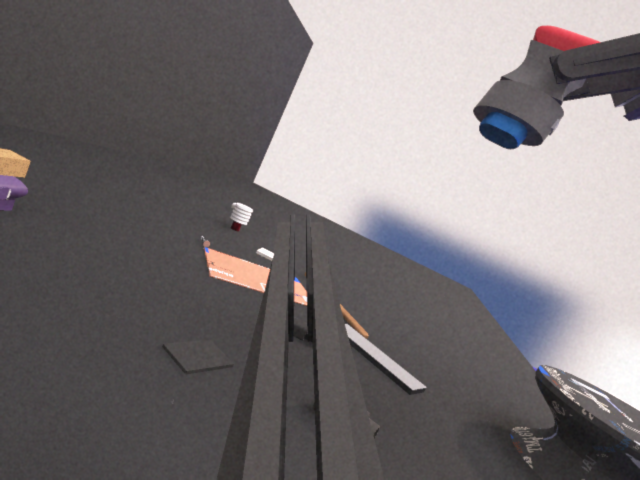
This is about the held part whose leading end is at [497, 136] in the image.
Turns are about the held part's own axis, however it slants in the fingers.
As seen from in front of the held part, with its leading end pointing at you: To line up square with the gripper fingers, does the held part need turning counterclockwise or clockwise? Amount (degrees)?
23° clockwise

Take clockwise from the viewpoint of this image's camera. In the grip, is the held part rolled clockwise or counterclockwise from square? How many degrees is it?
23° counterclockwise

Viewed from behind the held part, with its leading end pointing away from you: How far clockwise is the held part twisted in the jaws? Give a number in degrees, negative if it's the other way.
23

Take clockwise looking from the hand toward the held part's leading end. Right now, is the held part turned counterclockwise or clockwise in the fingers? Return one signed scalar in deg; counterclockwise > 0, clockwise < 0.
-23
